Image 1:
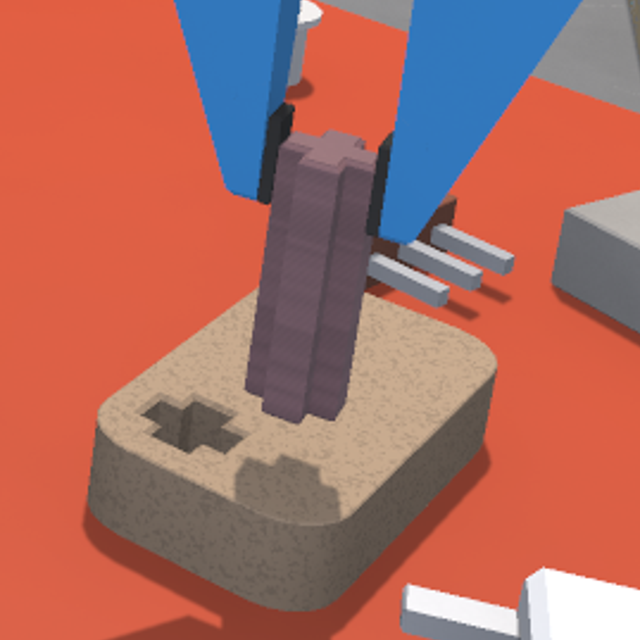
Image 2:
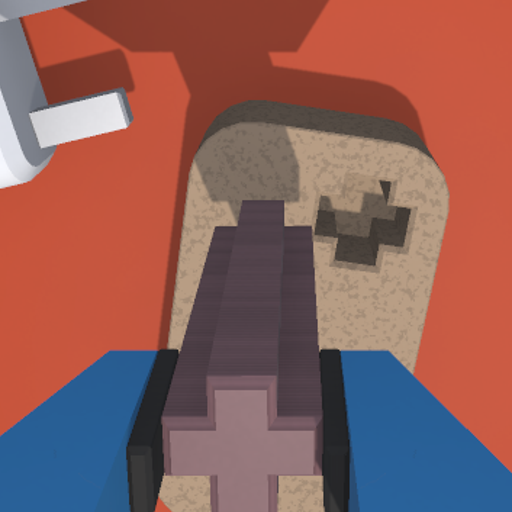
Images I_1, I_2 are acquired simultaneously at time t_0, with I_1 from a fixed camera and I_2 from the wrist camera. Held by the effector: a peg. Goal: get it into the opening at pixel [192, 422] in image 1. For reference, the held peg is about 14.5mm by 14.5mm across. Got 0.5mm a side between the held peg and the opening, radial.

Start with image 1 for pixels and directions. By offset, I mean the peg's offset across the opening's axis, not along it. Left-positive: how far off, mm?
-15.2 mm

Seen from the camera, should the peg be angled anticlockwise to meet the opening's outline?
No

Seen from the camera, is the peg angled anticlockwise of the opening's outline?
Yes

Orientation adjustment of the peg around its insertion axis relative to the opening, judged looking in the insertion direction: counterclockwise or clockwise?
clockwise

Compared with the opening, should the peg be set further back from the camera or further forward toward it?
Further back

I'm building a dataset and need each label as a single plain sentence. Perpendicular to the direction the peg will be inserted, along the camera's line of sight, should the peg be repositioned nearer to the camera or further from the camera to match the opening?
It should be repositioned further from the camera.
